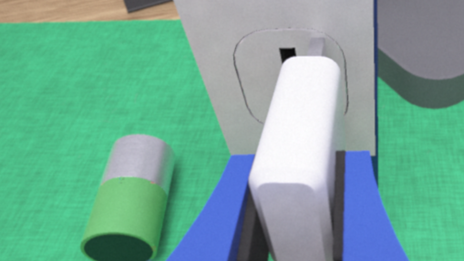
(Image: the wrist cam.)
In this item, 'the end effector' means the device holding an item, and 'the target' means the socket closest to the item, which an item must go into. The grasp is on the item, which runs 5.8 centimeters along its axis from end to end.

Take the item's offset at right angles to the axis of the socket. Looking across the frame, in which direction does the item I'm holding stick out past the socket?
To the right.
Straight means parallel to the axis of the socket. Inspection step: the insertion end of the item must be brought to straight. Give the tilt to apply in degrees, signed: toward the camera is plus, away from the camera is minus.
3.6°
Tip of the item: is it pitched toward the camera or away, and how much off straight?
Away, 3.6°
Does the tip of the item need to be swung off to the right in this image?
No.
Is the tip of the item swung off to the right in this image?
Yes.
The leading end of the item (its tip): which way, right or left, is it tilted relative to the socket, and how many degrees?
Right, 4.0°
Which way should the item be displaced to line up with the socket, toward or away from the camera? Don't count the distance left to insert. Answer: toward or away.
away
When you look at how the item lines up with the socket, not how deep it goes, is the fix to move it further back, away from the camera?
Yes
